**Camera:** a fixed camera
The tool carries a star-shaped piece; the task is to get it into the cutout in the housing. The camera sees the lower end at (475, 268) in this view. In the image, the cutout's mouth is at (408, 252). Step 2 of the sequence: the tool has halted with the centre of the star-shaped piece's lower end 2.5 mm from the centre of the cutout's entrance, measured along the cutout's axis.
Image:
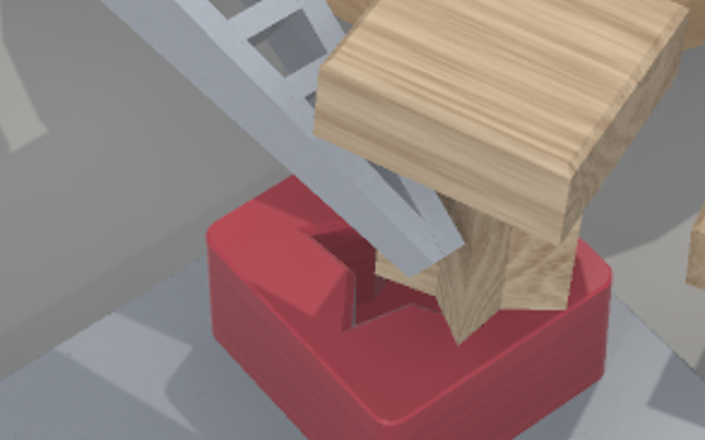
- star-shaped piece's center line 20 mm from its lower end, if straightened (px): (478, 166)
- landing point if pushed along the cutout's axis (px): (474, 280)
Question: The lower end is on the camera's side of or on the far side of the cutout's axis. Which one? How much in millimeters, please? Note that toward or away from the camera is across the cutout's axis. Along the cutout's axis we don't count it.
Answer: 4.2 mm to the camera's side
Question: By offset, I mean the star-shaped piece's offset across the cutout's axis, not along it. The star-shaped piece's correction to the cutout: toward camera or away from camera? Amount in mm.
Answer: Away from camera, 4.2 mm.
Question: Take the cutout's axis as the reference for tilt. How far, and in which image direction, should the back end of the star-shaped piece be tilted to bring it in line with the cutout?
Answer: 4° to the left
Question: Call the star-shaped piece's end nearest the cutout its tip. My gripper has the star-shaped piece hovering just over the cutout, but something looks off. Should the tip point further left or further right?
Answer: Further right.
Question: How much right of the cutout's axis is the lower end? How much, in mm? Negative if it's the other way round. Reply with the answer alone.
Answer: 8.4
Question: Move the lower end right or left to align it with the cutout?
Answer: left
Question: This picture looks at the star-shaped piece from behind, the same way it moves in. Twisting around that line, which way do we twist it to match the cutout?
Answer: Clockwise.
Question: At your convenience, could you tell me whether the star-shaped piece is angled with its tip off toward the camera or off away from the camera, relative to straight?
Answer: Toward
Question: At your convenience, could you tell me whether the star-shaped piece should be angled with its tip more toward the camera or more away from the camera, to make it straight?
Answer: Away
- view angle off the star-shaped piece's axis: 41°
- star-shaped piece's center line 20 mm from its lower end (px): (490, 159)
